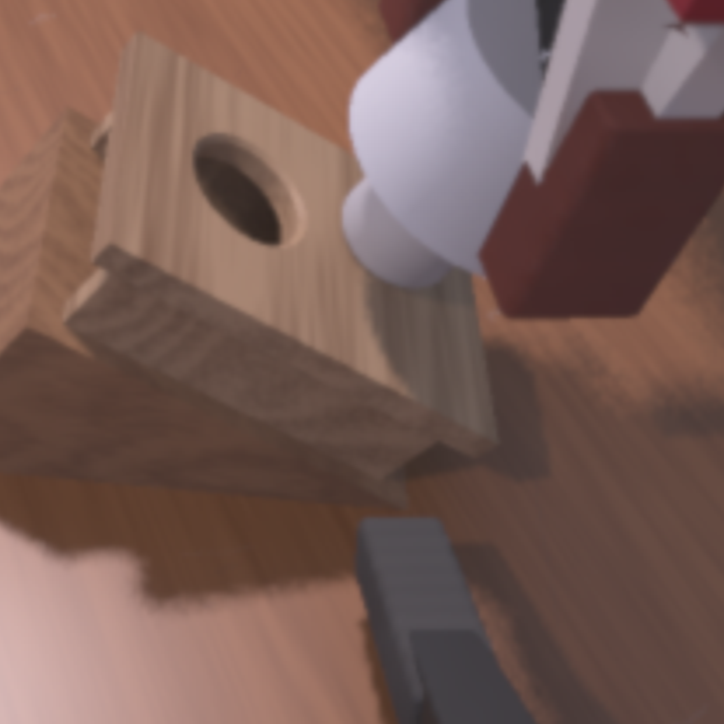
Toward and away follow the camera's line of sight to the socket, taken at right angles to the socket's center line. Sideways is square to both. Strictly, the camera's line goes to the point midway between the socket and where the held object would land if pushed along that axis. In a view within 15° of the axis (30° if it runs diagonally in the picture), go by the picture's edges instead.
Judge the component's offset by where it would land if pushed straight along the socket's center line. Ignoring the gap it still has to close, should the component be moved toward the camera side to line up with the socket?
Yes
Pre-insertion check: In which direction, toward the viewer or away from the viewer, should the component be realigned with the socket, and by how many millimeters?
Toward the viewer, 13.2 mm
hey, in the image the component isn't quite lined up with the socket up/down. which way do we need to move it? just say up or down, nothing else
up
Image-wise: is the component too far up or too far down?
Too far down
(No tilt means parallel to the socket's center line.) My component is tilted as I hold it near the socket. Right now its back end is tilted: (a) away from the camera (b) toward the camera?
b
